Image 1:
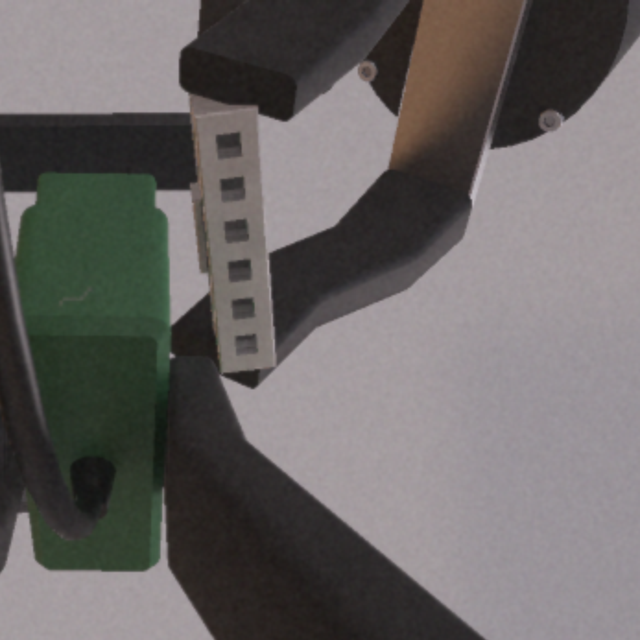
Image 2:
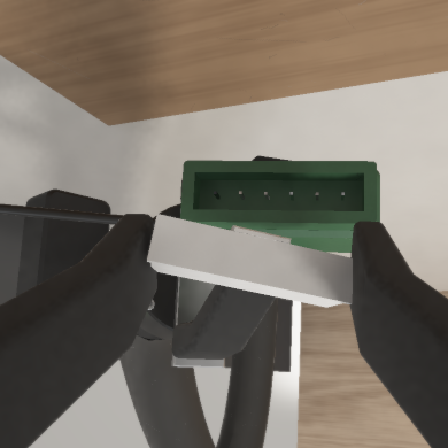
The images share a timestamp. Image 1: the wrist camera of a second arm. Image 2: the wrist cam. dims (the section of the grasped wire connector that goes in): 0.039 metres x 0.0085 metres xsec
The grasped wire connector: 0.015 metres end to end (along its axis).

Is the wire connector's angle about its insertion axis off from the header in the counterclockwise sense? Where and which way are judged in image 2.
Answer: No.
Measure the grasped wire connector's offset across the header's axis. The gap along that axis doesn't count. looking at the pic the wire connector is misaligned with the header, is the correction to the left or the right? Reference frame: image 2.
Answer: to the right
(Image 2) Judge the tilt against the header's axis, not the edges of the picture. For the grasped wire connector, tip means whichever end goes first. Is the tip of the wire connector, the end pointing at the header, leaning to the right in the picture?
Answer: No
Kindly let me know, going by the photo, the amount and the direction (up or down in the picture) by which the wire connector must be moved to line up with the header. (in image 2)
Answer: Up, 19 mm
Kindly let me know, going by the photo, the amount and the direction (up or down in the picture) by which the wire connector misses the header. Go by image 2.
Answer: Down, 19 mm
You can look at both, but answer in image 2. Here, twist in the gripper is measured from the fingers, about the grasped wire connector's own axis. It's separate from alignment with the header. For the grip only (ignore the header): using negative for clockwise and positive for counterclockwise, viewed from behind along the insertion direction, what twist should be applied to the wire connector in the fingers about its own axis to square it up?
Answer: 9°
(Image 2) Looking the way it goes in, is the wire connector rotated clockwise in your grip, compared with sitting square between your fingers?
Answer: Yes
